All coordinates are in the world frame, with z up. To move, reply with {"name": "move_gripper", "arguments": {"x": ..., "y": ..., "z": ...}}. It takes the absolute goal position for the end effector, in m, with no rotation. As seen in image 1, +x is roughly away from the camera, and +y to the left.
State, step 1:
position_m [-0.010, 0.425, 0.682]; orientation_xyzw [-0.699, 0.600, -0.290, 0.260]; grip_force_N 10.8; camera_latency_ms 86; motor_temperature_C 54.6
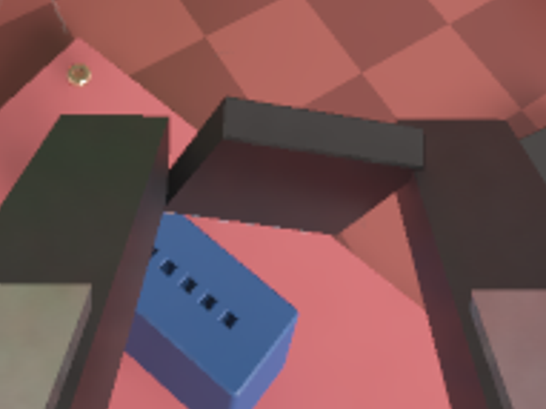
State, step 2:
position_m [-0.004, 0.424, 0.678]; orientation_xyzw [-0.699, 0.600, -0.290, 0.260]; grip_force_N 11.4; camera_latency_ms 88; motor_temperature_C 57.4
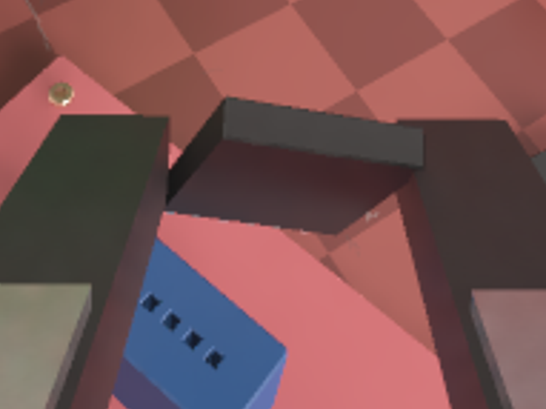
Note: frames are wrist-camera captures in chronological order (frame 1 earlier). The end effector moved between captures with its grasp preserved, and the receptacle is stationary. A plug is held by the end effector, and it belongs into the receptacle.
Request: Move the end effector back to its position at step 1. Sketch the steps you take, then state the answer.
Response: Now at [-0.004, 0.424, 0.678]
Move by [-0.006, 0.001, 0.004]
x: -0.004 - 0.006 = -0.010
y: 0.424 + 0.001 = 0.425
z: 0.678 + 0.004 = 0.682
Answer: {"name": "move_gripper", "arguments": {"x": -0.010, "y": 0.425, "z": 0.682}}
